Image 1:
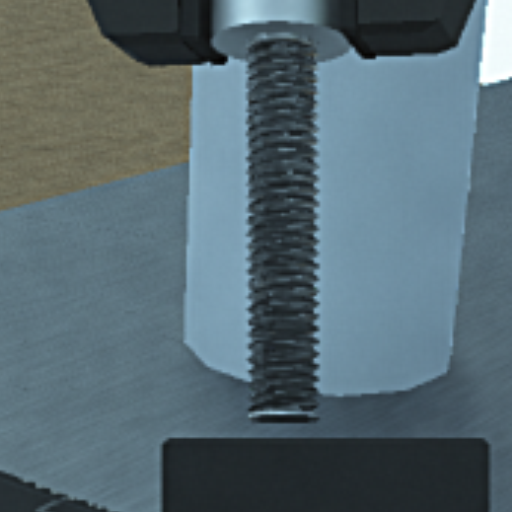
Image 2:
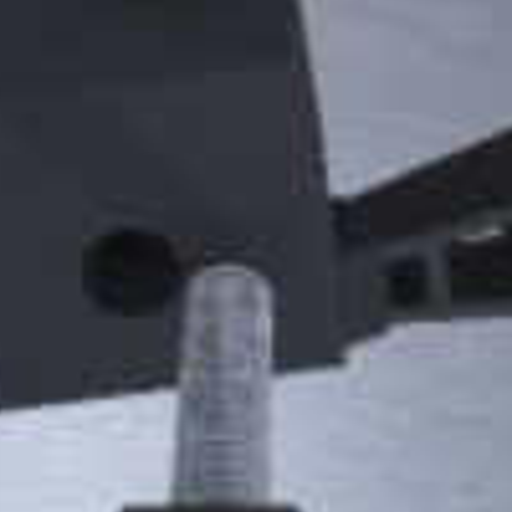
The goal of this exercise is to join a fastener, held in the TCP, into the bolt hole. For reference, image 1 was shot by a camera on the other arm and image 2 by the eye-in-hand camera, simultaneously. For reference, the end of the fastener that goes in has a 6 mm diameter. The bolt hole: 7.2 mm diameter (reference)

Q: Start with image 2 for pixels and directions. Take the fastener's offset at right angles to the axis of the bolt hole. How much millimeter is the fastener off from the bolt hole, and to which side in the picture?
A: 6.7 mm to the right
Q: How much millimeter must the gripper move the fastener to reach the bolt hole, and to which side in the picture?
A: 6.7 mm to the left
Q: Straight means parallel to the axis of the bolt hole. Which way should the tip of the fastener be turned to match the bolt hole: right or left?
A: Left
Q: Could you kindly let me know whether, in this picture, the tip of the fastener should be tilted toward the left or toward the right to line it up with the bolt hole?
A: The tip should be tilted toward the left.
